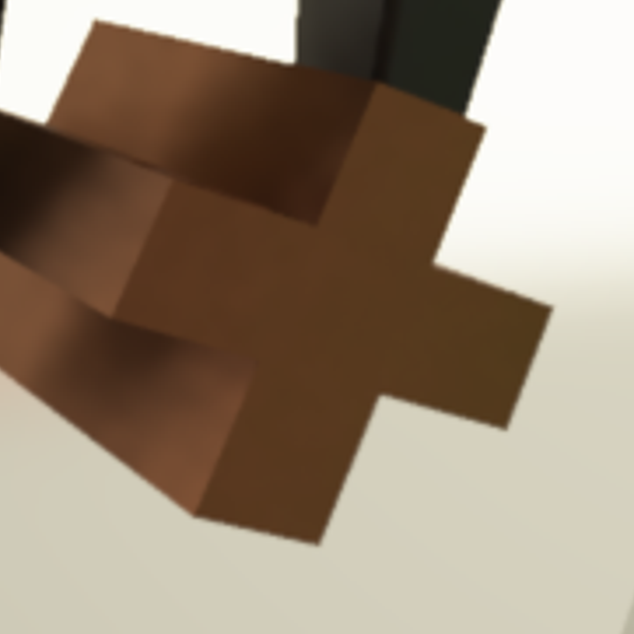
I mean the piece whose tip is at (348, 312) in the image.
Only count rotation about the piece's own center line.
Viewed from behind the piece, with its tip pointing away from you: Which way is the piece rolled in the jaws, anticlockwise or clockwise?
Anticlockwise
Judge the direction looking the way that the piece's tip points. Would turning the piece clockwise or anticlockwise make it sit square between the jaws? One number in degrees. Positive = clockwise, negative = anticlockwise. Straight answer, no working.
19
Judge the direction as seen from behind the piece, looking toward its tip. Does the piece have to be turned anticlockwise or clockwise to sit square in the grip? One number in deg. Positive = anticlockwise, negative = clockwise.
-19
